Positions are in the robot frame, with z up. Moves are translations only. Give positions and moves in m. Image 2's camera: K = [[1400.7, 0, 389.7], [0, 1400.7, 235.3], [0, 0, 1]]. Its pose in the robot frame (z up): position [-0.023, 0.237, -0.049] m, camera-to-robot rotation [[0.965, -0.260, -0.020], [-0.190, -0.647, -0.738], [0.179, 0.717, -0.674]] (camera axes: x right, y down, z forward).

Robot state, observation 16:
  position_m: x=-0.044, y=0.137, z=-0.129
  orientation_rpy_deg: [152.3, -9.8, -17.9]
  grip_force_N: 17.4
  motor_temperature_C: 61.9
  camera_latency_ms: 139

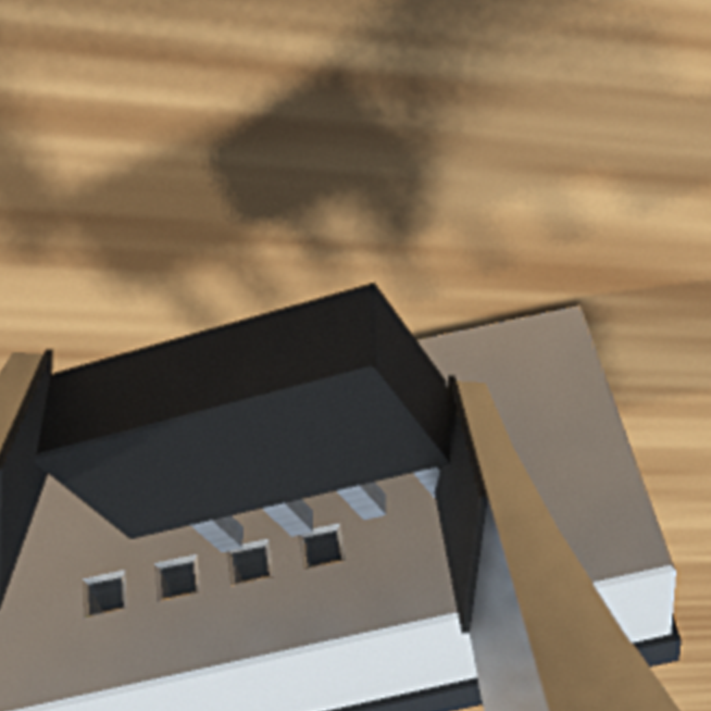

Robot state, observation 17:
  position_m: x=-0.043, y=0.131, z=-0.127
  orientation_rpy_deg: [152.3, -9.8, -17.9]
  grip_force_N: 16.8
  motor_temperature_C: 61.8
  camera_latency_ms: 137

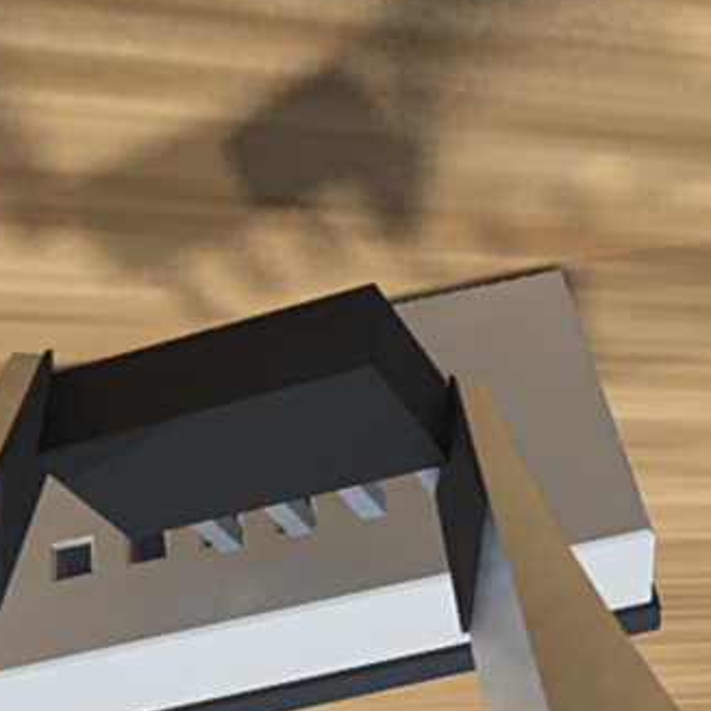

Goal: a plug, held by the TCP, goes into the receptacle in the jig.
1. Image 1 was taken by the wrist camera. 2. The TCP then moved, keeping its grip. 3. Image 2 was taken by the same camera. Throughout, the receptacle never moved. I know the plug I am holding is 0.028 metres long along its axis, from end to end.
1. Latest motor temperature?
61.8 C
